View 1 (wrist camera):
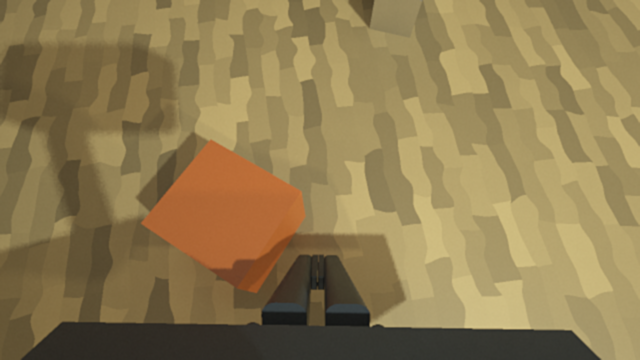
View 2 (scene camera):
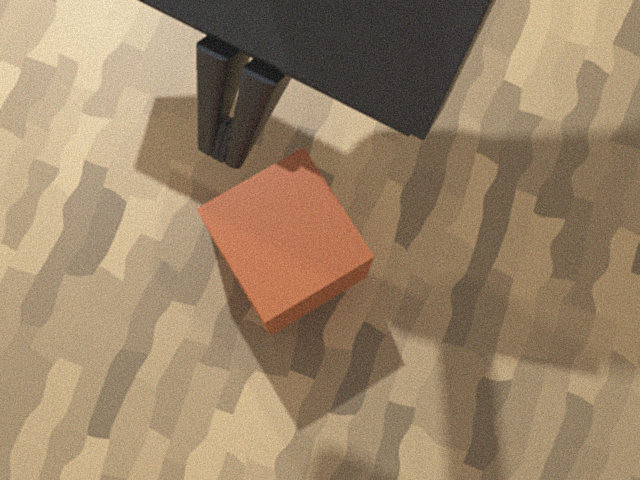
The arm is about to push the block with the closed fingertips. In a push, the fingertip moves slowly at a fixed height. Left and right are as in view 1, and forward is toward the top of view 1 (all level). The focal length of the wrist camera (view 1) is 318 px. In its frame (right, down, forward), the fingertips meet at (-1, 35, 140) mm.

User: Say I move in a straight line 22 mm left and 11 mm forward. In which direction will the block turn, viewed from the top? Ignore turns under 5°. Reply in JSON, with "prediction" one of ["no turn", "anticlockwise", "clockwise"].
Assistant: {"prediction": "no turn"}

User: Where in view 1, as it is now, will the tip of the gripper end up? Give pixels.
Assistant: (268, 234)

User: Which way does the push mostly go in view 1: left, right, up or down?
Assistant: left
